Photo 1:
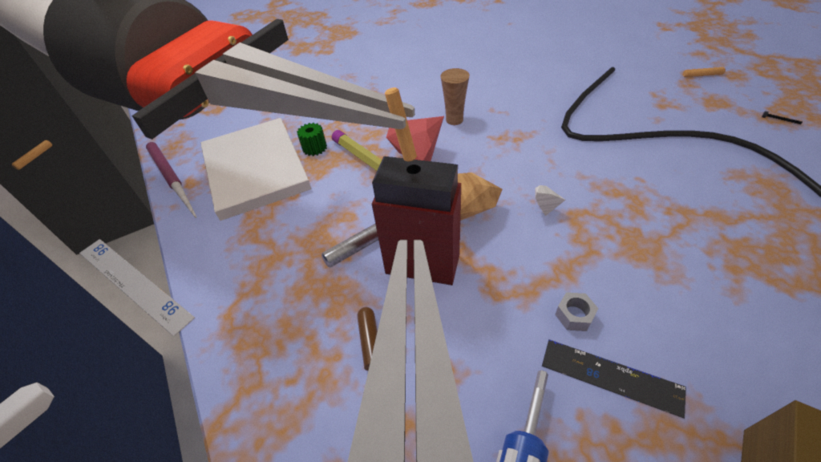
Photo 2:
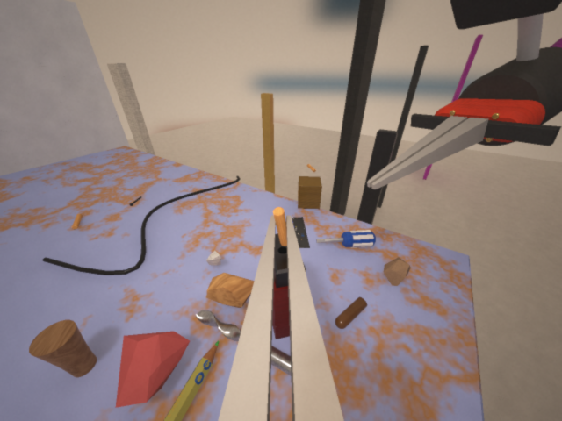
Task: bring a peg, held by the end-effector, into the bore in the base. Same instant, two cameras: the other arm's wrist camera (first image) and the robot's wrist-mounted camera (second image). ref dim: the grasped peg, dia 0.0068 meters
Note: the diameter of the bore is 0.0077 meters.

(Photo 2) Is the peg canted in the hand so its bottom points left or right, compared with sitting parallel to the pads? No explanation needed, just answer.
Right

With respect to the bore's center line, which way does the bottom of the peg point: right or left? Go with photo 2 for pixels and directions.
Right

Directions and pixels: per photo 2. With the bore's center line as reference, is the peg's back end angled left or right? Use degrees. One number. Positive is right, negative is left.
-7

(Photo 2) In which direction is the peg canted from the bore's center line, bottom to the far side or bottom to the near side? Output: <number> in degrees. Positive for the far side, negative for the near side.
16

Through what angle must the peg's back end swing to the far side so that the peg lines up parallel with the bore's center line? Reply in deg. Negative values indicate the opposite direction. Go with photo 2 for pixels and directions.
16

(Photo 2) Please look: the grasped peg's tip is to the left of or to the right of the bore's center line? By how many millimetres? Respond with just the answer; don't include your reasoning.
Right, 1.5 mm
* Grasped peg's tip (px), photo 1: (410, 158)
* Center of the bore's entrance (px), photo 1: (413, 169)
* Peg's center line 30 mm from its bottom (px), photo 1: (394, 102)
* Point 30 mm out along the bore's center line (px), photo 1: (409, 120)
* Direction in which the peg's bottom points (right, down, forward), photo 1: [0.25, 0.79, 0.55]
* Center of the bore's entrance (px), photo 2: (283, 250)
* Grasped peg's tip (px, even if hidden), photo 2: (285, 242)
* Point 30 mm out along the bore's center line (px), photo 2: (283, 217)
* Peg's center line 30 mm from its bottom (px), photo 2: (279, 216)
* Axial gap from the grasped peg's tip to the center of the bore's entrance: 8.0 mm
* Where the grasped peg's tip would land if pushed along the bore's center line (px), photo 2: (285, 250)
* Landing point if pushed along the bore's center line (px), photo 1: (411, 170)

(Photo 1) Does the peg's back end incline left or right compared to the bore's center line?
Left

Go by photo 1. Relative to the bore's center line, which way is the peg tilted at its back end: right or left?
Left
